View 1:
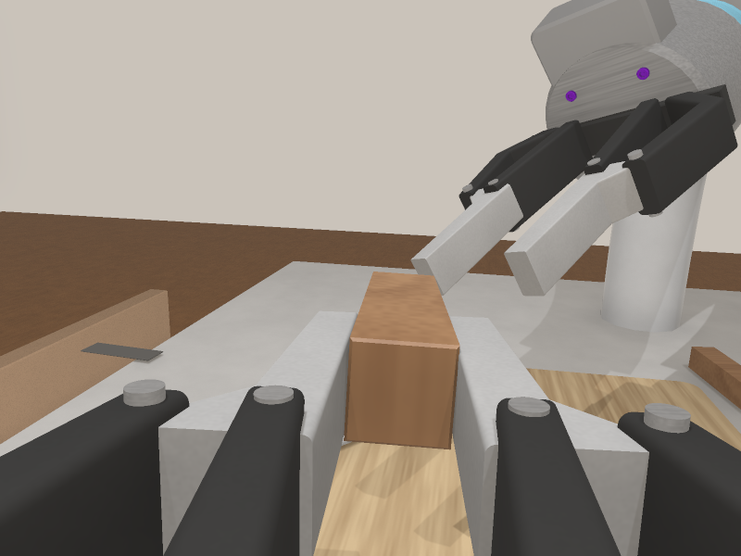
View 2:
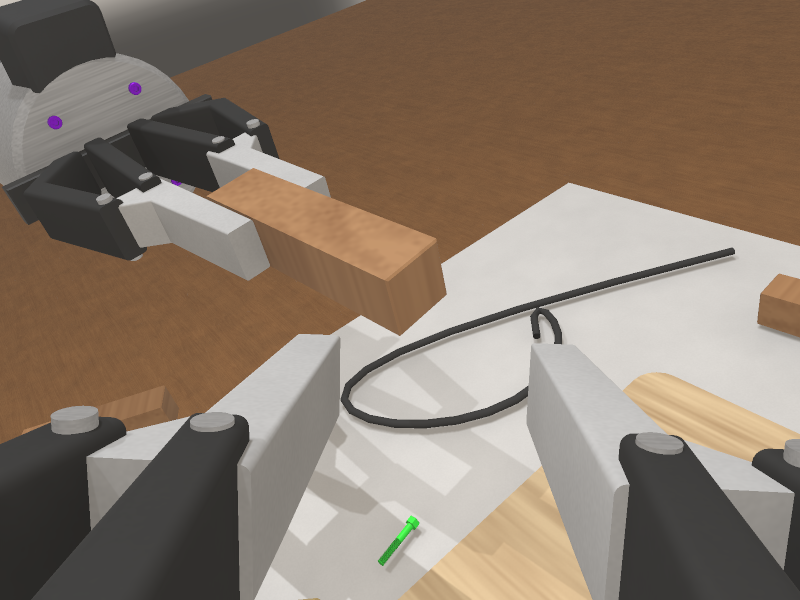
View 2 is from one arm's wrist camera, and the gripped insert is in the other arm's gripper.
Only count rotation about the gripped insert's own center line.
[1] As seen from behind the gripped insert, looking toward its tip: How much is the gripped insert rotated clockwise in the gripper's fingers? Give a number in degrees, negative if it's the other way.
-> 2

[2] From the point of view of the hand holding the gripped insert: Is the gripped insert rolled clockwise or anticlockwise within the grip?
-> clockwise

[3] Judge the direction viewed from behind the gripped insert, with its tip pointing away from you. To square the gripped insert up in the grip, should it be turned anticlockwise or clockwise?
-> anticlockwise

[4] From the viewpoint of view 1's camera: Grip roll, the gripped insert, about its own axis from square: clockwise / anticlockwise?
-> clockwise
